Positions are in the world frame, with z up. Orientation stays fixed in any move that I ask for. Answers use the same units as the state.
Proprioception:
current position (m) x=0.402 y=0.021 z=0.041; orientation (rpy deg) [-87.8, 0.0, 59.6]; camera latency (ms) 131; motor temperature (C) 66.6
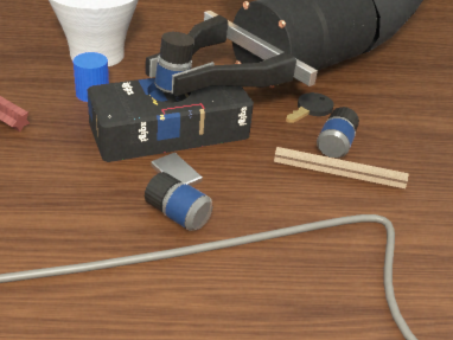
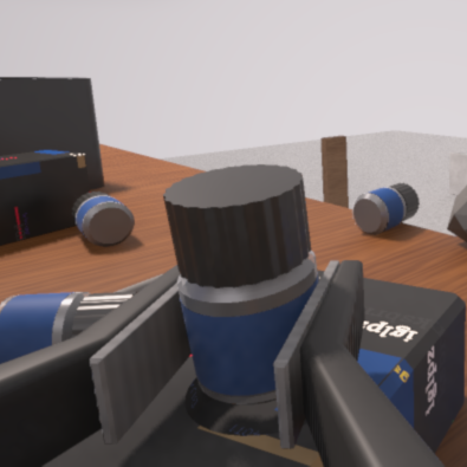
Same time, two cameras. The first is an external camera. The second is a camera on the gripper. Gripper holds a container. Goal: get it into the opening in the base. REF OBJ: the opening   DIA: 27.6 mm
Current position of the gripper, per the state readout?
x=0.402 y=0.021 z=0.041
